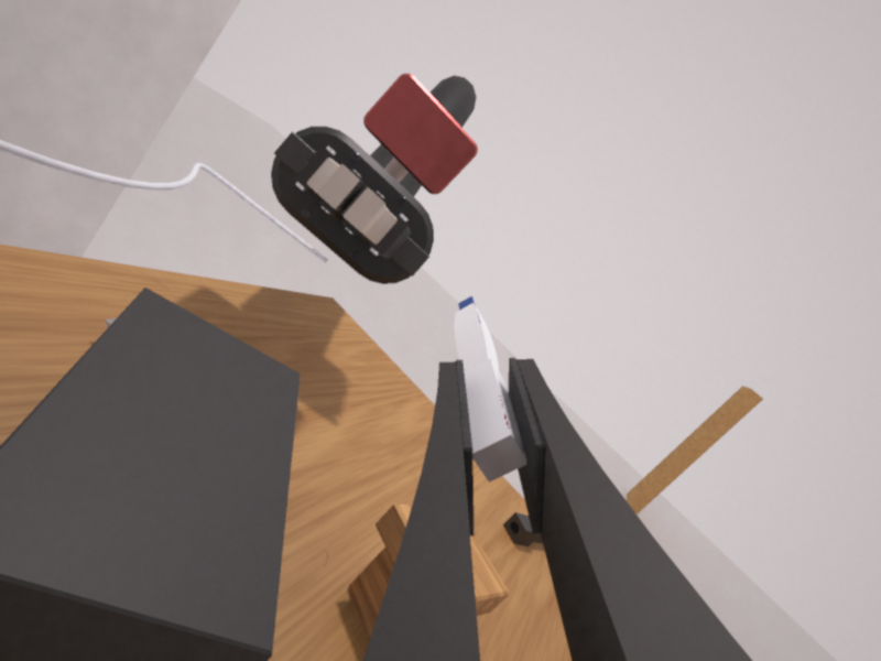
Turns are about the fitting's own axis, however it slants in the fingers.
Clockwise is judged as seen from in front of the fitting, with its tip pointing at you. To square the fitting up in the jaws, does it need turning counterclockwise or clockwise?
counterclockwise
